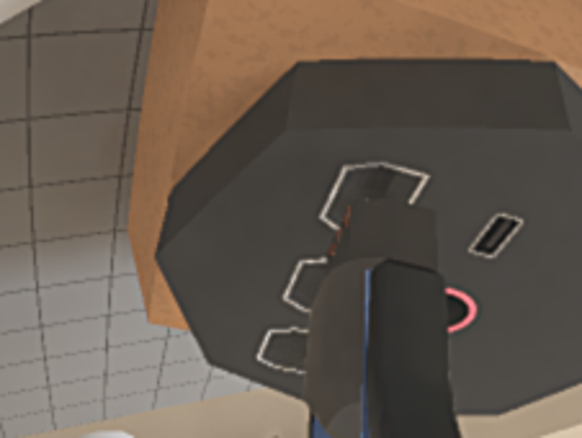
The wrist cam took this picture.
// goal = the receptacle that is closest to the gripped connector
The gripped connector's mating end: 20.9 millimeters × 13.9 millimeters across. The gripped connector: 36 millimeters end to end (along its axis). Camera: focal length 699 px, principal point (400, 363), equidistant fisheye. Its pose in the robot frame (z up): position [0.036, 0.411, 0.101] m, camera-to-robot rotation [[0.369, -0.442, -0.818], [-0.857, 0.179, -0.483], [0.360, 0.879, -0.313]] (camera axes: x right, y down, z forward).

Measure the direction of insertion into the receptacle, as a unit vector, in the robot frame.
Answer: [0.00, -0.39, -0.92]
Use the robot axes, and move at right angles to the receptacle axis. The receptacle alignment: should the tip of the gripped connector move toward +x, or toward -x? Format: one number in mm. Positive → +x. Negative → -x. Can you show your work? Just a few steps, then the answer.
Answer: Move to the right ≈ -1.4 mm, along [0.32, -0.87, 0.37]
Move away from the viewer ≈ 5.2 mm, along [-0.95, -0.29, 0.12]
x: -1.4 × 0.32 + 5.2 × -0.95 = -5.4 mm
=> -5.4
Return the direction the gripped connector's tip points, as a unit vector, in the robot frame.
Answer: [-0.01, -0.39, -0.92]
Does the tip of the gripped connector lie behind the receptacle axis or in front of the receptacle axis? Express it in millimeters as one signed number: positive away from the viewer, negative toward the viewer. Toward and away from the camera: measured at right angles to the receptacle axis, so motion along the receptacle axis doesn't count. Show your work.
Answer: Tip at (375, 236), receptacle at (369, 202)
Gap along the axis ≈ 12.5 mm
Pushed straight in, it lands at (377, 184)
Its miss has a component of 18.1 px toward the viewer
Scale that way ≈ 3.5 px/mm
Offset = 18.1 / 3.5 = 5.2 mm
=> -5.2
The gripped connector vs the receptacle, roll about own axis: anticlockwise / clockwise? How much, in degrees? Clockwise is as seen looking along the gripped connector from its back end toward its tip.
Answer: 0°
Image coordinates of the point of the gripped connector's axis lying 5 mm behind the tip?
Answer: (375, 258)
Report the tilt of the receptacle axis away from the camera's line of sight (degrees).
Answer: 48°
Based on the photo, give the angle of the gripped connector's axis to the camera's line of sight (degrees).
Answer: 51°
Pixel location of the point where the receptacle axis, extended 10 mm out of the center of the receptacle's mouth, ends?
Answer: (368, 242)
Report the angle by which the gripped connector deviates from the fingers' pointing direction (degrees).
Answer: 0°
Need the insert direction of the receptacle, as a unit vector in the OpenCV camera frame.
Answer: [0.00, -0.88, 0.48]
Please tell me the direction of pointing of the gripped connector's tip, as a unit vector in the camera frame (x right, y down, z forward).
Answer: [0.00, -0.88, 0.48]
